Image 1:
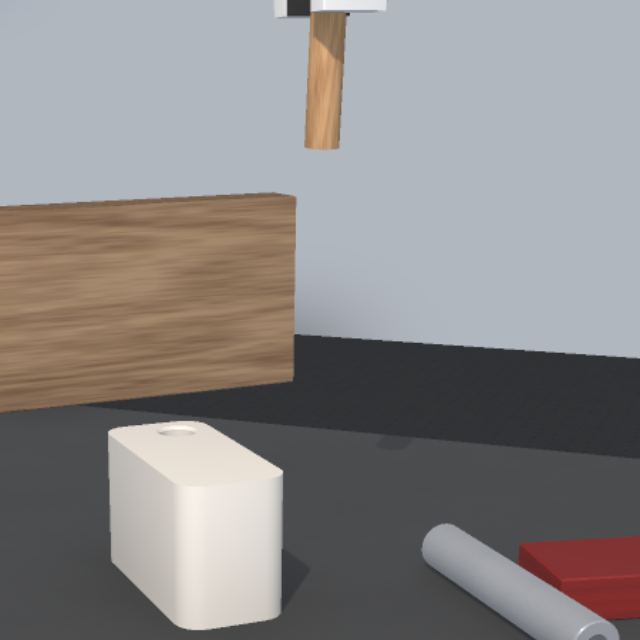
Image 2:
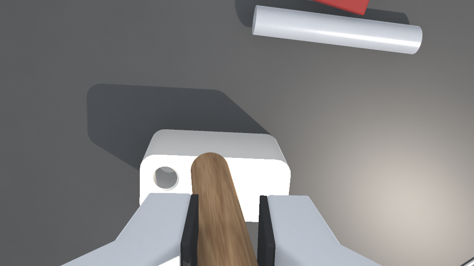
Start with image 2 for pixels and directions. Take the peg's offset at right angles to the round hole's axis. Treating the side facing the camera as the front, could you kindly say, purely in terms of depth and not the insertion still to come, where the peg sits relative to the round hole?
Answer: In front of it
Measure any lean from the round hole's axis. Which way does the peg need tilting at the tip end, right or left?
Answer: Right
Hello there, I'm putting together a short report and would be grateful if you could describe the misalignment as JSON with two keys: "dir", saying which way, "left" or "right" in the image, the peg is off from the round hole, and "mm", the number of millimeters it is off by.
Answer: {"dir": "right", "mm": 14.3}
